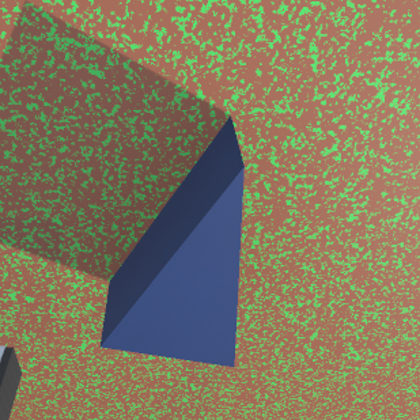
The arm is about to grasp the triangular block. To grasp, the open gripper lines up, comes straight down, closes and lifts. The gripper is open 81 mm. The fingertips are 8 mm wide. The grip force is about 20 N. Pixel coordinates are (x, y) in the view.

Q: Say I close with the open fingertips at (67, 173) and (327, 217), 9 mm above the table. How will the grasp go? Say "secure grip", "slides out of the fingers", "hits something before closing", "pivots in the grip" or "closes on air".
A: secure grip
